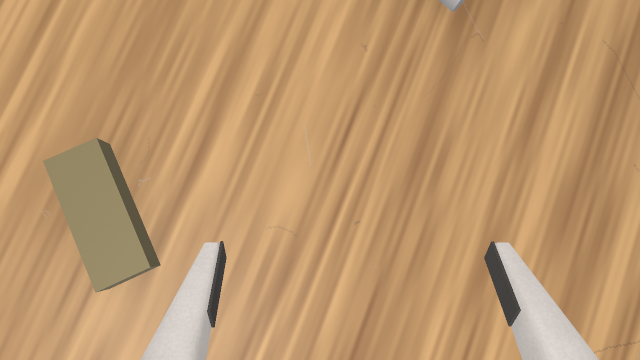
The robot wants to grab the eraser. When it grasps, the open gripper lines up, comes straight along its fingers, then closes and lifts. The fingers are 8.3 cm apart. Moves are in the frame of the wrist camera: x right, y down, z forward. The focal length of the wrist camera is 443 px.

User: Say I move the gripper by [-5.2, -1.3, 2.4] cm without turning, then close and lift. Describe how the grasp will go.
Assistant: A finger hits the eraser on the way in.

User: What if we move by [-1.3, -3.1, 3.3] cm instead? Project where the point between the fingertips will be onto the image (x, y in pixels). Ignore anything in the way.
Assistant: [316, 156]

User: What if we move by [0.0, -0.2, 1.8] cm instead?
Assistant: [353, 234]

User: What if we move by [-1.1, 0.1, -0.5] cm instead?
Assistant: [322, 254]
